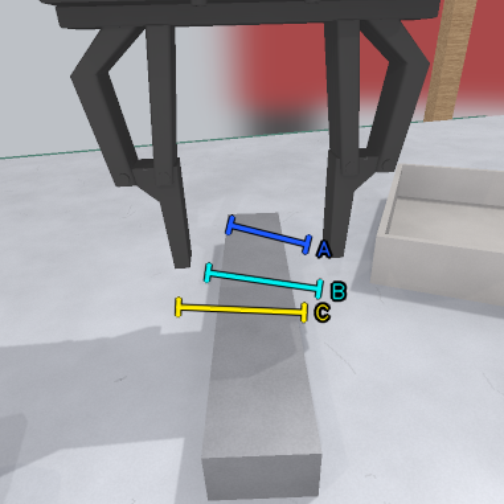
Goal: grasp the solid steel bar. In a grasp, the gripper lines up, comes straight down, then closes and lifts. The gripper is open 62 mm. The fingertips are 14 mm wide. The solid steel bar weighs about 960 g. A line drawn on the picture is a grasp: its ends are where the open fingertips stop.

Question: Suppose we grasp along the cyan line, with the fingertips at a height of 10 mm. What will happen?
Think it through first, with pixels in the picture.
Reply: Open fingertips: (208, 272) and (319, 289)
Way in: clear.
The fingers overlap it by 11 mm from their tips.
Width at the pads: 39 mm
Once gripped, the pads press on it about 15° from head-on.
Weight: about 960 g
Center of mass: (256, 302), 22 mm horizontally from the middle of where it's gripped
That's more twist than the pads can resist.
Answer: It swings in the fingers, since they grip too far from its center of mass.
